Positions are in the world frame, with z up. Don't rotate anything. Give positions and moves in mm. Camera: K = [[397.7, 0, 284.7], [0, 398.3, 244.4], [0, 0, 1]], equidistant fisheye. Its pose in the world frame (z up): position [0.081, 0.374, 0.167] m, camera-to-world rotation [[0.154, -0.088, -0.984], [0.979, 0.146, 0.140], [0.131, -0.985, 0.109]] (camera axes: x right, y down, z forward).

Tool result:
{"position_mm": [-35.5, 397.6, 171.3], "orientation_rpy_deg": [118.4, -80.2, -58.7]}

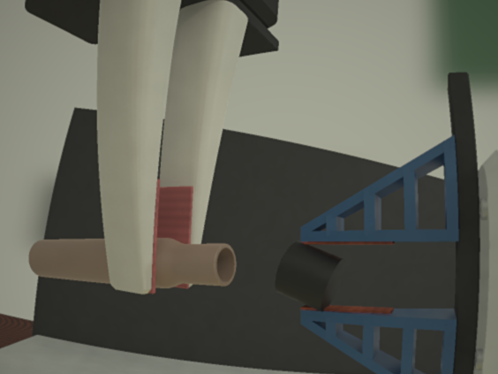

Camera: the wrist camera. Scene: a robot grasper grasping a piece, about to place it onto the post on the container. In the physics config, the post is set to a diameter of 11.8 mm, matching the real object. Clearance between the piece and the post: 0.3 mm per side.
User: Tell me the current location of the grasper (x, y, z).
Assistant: [-35.5, 397.6, 171.3]
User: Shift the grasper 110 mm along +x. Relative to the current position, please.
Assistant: [110.0, 0.0, 0.0]
